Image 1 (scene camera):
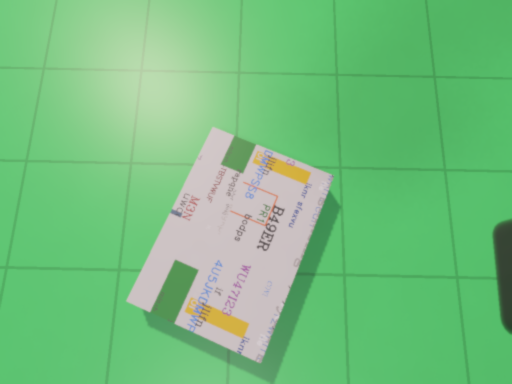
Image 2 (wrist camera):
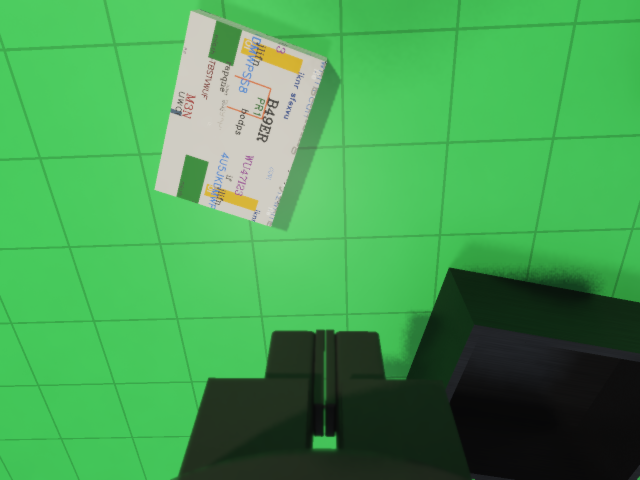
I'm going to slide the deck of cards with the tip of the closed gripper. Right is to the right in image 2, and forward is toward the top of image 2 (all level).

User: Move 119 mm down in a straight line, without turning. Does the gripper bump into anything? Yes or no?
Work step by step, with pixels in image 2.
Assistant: Path of the gripper's tip: [325, 343] to [326, 183]
Height above the table: 158 mm to 39 mm
Nothing is in the way.
Answer: No
